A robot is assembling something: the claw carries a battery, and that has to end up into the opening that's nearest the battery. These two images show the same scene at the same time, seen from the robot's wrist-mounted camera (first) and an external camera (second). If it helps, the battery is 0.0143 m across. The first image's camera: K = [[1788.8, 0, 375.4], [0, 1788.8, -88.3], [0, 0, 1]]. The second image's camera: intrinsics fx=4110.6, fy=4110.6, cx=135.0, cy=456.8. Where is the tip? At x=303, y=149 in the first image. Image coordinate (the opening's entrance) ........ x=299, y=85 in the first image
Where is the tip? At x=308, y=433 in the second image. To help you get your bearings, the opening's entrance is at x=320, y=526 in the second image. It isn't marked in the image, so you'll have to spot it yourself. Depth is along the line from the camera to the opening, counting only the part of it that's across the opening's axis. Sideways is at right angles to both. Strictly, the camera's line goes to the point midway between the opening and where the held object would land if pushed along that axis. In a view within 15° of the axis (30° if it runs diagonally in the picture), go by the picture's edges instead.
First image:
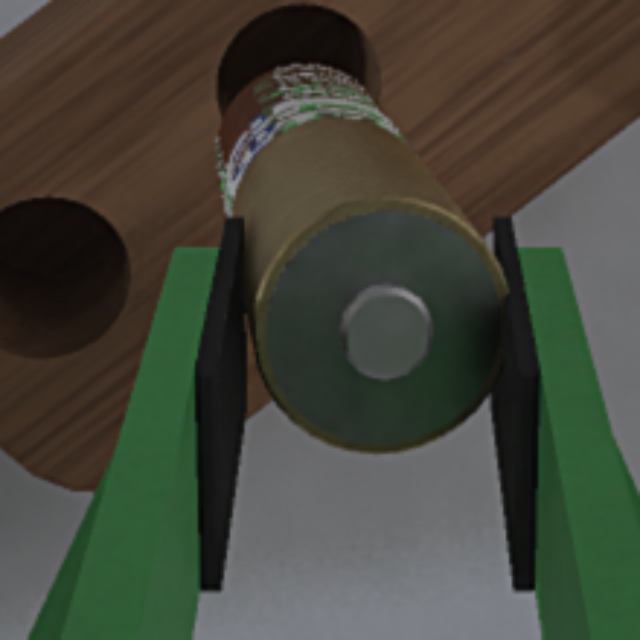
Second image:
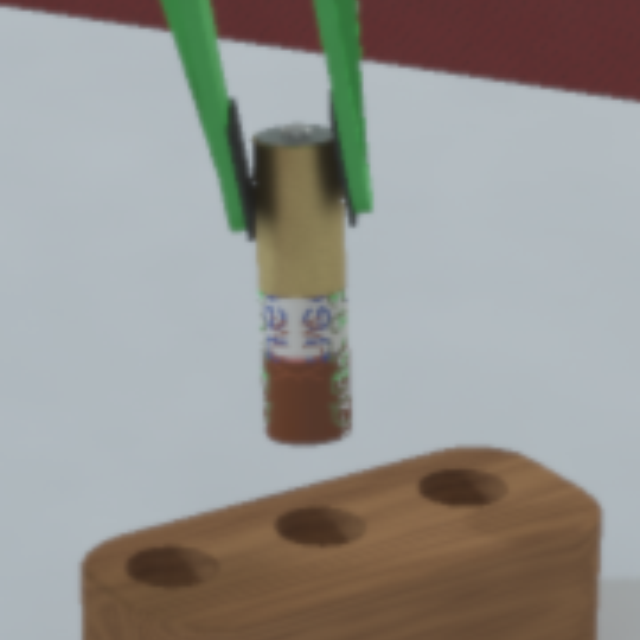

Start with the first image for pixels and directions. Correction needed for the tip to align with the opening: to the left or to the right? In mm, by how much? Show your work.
Tip at x=303, y=149, opening at x=299, y=85
Gap along the axis ≈ 17.1 mm
Pushed straight in, it lands at x=275, y=97
Its miss has a component of 26.4 px to the left
Scale that way ≈ 11.01 px/mm
Offset = 26.4 / 11.01 = 2.4 mm
So: right, 2.4 mm
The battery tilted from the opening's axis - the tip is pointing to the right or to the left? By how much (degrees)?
0°
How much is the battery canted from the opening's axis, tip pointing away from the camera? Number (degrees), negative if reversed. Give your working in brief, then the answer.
If it were straight, the battery would be seen about 18° from end-on
It's seen about 12° from end-on
Its back end leans 18 - 12 = 6° nearer to the camera, so its tip points further from the camera
So: 6
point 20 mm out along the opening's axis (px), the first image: x=335, y=146
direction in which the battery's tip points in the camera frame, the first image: [-0.13, -0.06, 0.99]
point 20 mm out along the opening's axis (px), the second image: x=322, y=415
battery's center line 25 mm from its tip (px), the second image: x=302, y=285
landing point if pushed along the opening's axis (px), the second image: x=306, y=528
